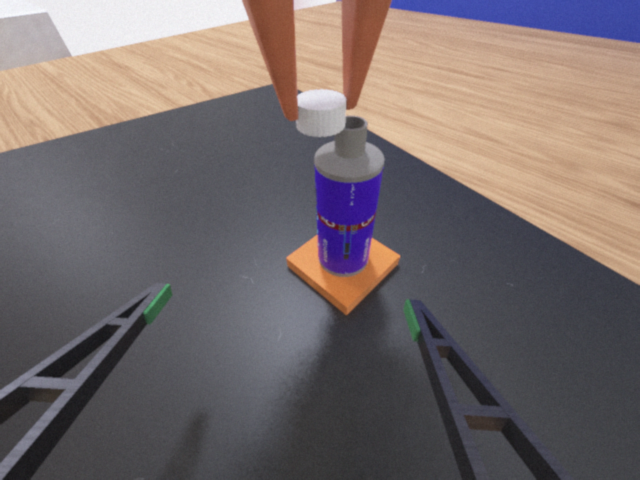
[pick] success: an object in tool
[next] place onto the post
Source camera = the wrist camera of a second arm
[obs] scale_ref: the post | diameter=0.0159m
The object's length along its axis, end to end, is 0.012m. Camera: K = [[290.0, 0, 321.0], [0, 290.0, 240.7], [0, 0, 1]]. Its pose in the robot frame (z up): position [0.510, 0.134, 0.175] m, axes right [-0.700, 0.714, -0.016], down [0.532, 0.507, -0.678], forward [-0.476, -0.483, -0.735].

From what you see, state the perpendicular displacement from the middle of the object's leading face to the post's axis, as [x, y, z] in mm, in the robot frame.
[-12.1, 8.7, 0.0]

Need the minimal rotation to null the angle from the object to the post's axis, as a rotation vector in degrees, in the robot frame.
[0, 0, 0]

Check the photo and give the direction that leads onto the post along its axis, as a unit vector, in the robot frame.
[0.00, 0.00, -1.00]

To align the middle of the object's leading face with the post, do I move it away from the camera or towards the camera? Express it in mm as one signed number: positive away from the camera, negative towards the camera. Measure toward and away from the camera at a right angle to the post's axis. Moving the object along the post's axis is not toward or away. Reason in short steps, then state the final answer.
Leading end at [320, 125], post at [351, 122]
Gap along the axis ≈ 0.1 mm
Pushed straight on, it lands at [320, 125]
Its miss has a component of 3.1 px towards the camera
Scale that way ≈ 0.96 px/mm
Offset = 3.1 / 0.96 = 3.2 mm
Final answer: 3.2

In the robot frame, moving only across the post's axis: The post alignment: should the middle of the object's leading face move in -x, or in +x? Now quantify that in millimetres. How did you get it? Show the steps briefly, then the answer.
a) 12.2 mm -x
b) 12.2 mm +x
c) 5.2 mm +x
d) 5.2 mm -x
Move right ≈ 14.6 mm, along [-0.67, 0.74, 0.00]
Move away from the camera ≈ 3.2 mm, along [-0.74, -0.67, 0.00]
x: 14.6 × -0.67 + 3.2 × -0.74 = -12.2 mm
Final answer: a

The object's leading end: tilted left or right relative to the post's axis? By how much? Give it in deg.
0°
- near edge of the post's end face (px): [351, 130]
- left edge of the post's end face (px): [334, 122]
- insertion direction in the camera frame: [0.02, 0.68, 0.73]
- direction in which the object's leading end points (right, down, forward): [0.02, 0.68, 0.73]
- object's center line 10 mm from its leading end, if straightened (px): [320, 103]
